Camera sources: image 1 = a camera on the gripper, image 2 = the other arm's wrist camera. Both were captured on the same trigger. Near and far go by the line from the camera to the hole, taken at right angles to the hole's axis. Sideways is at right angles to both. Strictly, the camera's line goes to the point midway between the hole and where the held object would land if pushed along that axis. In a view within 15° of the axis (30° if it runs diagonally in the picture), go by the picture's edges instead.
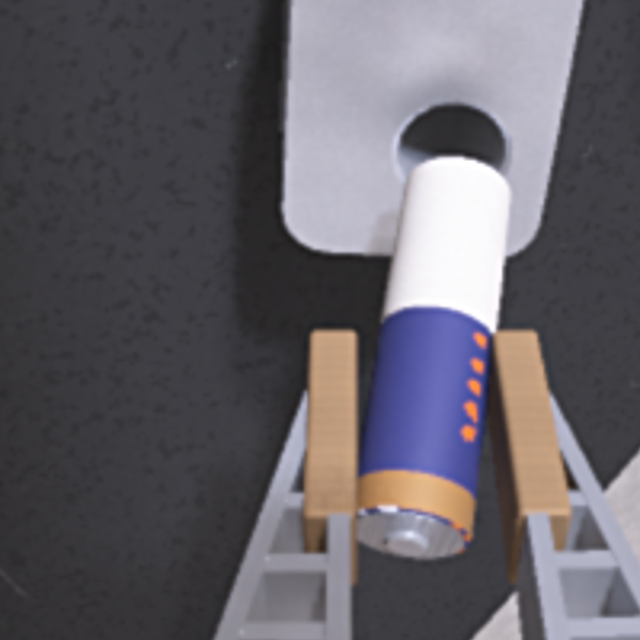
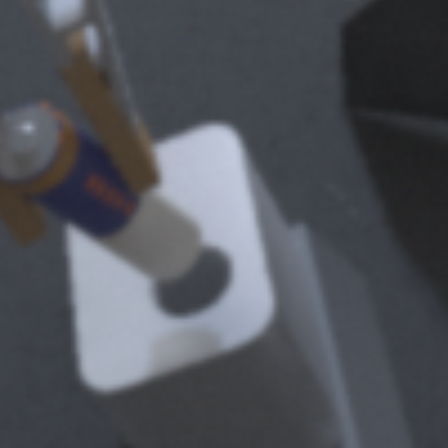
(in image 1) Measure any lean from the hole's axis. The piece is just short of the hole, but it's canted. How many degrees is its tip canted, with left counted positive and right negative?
-12°

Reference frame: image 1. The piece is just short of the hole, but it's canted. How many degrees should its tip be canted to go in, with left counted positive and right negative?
+12°

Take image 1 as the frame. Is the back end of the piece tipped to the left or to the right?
left

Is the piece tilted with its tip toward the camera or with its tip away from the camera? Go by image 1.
It's tilted 15° with its tip toward the camera.

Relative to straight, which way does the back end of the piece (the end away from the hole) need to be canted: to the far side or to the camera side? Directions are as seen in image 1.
Camera side

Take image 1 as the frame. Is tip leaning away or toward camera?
toward
